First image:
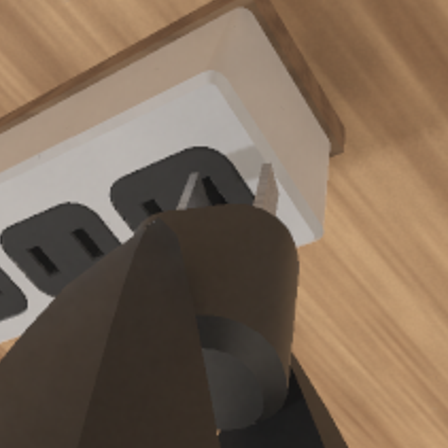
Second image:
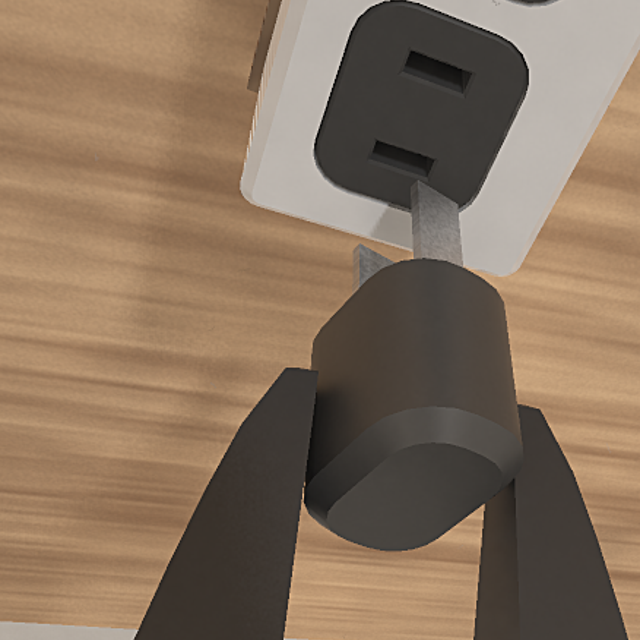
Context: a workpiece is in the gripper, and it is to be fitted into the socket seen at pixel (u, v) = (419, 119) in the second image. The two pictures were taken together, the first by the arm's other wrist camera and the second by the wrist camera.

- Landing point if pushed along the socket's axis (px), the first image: [238, 171]
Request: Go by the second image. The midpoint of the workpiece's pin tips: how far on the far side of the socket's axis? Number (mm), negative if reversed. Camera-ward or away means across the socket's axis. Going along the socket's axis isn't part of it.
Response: 14
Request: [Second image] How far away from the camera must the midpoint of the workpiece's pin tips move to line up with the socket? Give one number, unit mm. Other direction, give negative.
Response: -14
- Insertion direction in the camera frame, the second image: [-0.10, -0.73, 0.68]
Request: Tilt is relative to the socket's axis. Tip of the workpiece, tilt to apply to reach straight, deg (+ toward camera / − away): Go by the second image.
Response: -3°
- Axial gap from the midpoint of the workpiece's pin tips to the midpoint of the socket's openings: 3 mm
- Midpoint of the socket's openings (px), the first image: [185, 206]
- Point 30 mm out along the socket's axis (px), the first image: [136, 333]
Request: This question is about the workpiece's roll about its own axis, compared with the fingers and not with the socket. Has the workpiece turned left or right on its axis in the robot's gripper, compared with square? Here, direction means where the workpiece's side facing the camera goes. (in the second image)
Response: Right
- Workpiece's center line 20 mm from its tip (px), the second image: [408, 336]
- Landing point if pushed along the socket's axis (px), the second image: [404, 211]
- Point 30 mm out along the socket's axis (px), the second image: [422, 276]
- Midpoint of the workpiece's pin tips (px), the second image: [404, 225]
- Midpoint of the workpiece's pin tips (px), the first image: [235, 182]
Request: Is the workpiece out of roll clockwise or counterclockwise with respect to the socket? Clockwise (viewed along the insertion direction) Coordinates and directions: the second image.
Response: Clockwise
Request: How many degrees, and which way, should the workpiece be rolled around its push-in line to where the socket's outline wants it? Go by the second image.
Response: 17° counterclockwise.
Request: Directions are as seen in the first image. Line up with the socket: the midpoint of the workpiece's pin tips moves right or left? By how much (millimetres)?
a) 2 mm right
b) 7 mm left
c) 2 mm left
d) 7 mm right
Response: b
